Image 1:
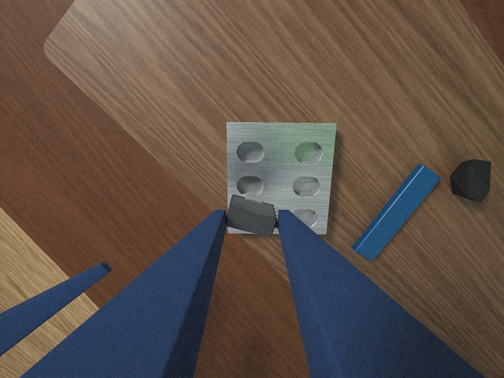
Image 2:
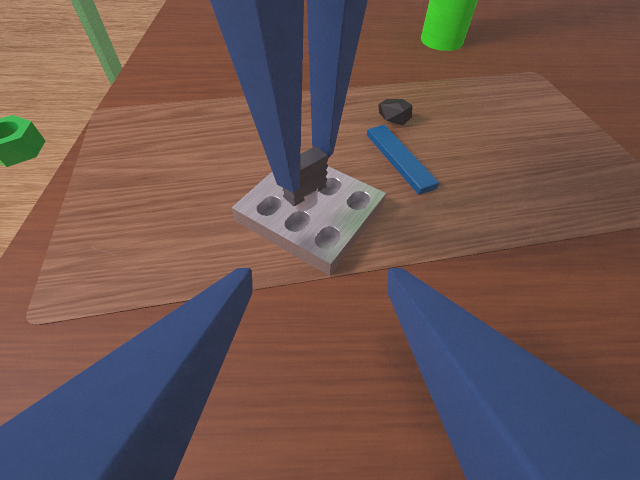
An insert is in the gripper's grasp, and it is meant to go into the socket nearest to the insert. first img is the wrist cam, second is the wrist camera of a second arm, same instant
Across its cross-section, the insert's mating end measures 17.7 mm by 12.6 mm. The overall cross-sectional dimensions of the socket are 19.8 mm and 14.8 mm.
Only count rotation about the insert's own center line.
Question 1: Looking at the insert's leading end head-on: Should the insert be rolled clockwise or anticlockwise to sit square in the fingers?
clockwise
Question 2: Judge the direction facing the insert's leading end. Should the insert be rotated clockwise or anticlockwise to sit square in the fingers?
clockwise
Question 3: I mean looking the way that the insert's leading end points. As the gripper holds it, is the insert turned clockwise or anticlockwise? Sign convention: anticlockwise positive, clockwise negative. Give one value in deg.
-16
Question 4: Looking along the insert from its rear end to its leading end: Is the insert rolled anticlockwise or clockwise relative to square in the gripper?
clockwise
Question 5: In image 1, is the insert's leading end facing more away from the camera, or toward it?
away
